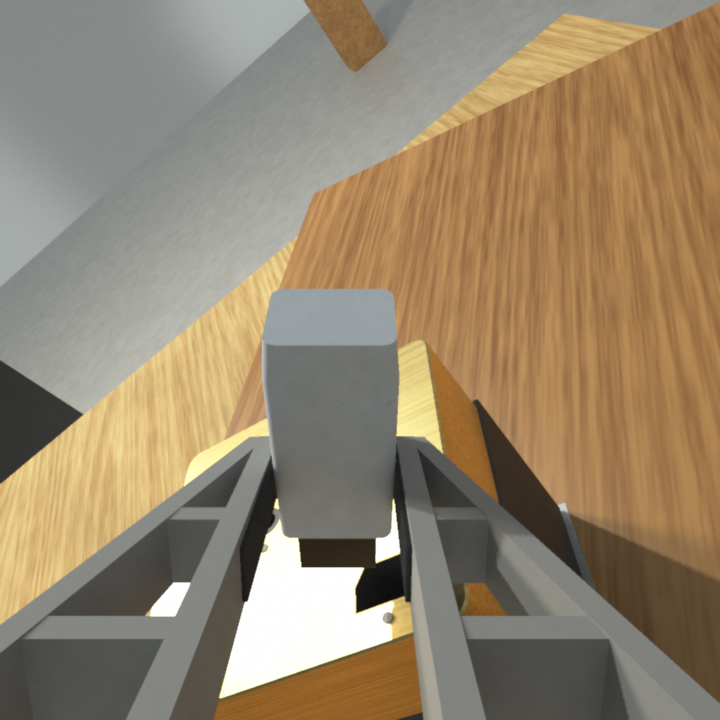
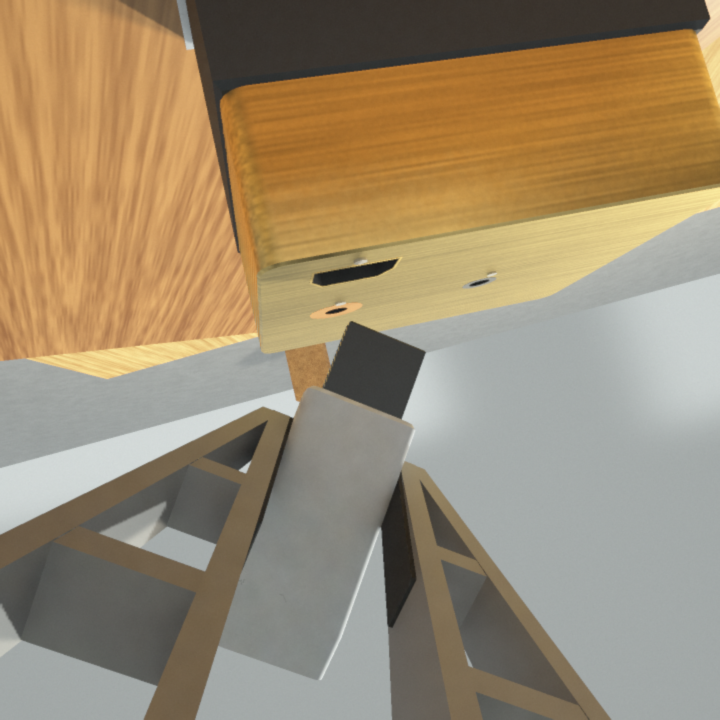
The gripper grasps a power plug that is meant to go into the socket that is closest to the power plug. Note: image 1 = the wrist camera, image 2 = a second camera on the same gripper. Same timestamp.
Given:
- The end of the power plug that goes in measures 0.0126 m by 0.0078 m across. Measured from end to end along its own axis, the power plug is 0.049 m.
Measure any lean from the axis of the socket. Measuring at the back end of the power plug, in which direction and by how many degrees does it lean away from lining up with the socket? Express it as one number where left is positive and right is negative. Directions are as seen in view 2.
+33°
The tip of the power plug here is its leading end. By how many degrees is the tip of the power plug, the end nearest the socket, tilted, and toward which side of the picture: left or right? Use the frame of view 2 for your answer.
33° to the right
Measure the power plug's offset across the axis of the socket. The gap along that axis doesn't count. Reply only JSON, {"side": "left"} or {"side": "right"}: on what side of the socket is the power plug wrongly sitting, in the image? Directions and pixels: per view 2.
{"side": "right"}
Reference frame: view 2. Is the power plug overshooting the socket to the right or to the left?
right
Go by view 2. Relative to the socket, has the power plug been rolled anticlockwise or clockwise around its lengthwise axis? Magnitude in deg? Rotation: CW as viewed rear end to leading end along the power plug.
Clockwise, 1°
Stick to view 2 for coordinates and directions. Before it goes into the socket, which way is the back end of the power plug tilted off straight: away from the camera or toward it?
The back end is tilted 7° toward the camera.
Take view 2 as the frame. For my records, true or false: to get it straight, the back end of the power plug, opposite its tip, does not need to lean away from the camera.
False
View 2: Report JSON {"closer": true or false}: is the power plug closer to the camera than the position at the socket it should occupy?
{"closer": false}
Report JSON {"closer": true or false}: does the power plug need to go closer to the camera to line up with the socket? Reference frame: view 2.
{"closer": true}
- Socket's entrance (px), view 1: (386, 580)
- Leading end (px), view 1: (338, 548)
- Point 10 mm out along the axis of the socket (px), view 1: (354, 553)
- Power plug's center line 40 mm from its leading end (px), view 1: (332, 369)
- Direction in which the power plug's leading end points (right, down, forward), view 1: [0.00, 0.78, 0.62]
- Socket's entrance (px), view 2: (353, 273)
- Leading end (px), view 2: (383, 339)
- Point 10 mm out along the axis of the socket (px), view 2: (368, 335)
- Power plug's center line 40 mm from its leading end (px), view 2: (289, 589)
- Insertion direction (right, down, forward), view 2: [-0.23, -0.97, 0.12]
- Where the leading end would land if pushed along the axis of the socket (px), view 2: (367, 273)
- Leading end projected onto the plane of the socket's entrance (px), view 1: (373, 577)
